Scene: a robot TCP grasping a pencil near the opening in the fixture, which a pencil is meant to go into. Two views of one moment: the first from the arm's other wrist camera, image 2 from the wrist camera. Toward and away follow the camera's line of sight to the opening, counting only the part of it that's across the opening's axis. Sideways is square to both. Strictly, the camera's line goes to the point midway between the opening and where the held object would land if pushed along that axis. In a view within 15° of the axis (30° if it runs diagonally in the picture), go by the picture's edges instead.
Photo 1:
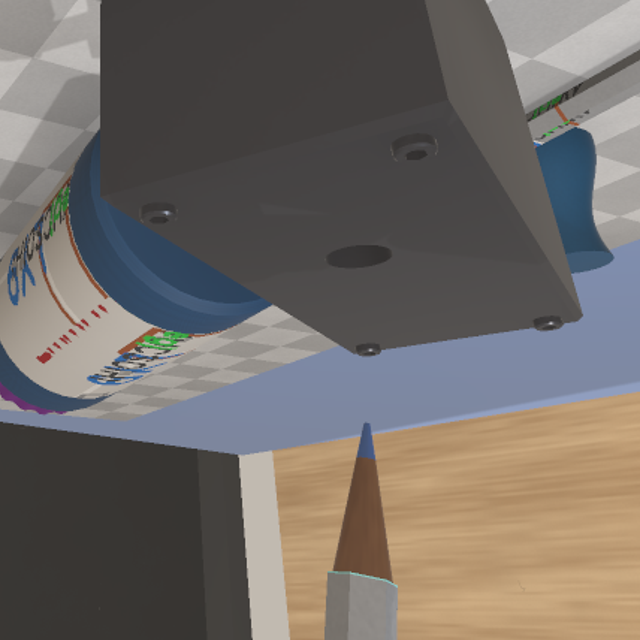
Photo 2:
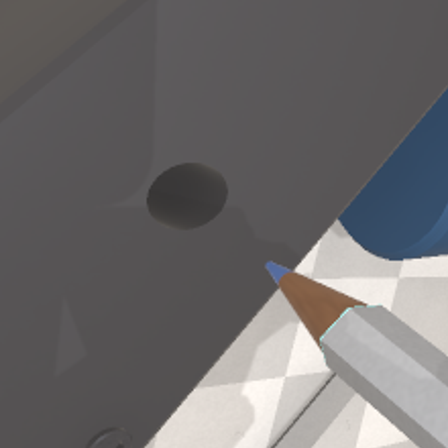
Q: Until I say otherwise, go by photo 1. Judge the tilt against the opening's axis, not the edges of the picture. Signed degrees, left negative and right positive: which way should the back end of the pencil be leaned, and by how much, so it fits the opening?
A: +10°
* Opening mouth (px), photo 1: (358, 256)
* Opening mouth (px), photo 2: (188, 196)
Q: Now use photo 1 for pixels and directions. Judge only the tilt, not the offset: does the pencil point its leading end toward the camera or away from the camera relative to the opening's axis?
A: Away
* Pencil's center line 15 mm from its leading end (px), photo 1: (363, 548)
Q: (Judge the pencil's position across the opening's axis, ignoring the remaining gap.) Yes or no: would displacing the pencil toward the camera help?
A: No
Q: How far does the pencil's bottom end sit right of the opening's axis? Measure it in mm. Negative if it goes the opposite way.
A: -2.3
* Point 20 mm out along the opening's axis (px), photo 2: (263, 229)
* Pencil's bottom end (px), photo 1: (367, 423)
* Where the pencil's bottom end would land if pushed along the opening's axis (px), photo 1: (341, 252)
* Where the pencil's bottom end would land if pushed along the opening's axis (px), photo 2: (178, 221)
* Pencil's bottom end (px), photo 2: (269, 264)
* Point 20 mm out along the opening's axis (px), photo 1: (380, 396)
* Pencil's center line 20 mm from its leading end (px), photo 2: (362, 341)
